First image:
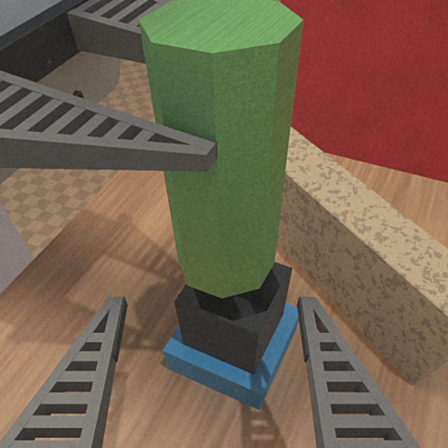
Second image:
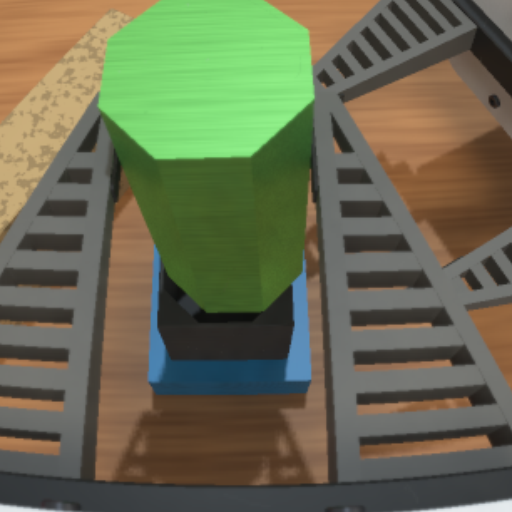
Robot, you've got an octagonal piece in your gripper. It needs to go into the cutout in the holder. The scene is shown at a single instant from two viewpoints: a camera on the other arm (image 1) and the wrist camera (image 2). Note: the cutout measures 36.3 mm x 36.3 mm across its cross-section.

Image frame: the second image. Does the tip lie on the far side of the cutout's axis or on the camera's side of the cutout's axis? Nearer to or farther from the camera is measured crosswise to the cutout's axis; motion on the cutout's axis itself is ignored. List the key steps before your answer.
The second image: tip at (234, 249), cutout at (225, 264)
The first image: tip at (225, 260), cutout at (235, 283)
Let g be the gap along the axis, d the offset away from the second image's camera, and s the offset to the right in the second image
s ≈ 3.0 mm
In the second image it looks 3.8 mm out along the axis: 0.39 g + 0.92 d - 0.02 s = 3.8
In the first image it looks 8.9 mm out along the axis: 0.63 g - 0.28 d - 0.73 s = 8.9
Solving: g = 16.4 mm, d = -2.7 mm
Answer: camera's side
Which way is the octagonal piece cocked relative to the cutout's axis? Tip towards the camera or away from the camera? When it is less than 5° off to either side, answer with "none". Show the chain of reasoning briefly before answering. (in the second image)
Tip at (234, 249)
50 mm back along its center line: (219, 154)
If it were straight, that would be at (229, 148)
The difference has a component of 5.0 px towards the camera
At about 4.1 px/mm, that's 5.0 / 4.1 = 1.2 mm
Its top leans asin(1.2 / 50) = 1° that way, so its tip points away from the camera
Answer: none
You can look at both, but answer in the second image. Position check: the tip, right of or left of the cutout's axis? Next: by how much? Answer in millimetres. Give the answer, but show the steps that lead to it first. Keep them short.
Tip at (234, 249), cutout at (225, 264)
Gap along the axis ≈ 16.4 mm
Pushed straight in, it lands at (236, 272)
Its miss has a component of 10.4 px right
Scale that way ≈ 3.42 px/mm
Offset = 10.4 / 3.42 = 3.0 mm
Answer: 3.0 mm right
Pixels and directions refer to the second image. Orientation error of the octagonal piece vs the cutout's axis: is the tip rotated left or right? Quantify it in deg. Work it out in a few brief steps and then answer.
Tip at (234, 249)
50 mm back along its center line: (219, 154)
If it were straight, that would be at (229, 148)
The difference has a component of 10.2 px left
At about 4.88 px/mm, that's 10.2 / 4.88 = 2.1 mm
Its top leans asin(2.1 / 50) = 2° that way, so its tip points right
Answer: 2° right
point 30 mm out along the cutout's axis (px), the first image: (235, 232)
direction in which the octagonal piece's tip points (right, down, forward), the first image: [0.02, 0.59, 0.81]
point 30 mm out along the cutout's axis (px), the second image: (221, 217)
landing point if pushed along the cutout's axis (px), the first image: (226, 286)
